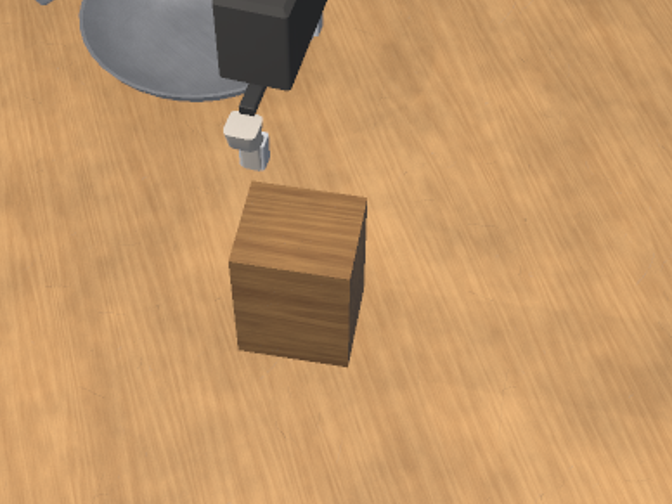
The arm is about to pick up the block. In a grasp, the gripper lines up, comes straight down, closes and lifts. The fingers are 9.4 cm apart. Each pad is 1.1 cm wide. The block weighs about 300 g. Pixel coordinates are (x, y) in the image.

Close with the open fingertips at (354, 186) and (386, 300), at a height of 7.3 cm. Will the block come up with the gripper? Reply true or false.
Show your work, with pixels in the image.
Way in: clear.
The fingers overlap it by 3.0 cm from their tips.
They meet a corner or a slope.
That's too steep for friction to hold.
Answer: false
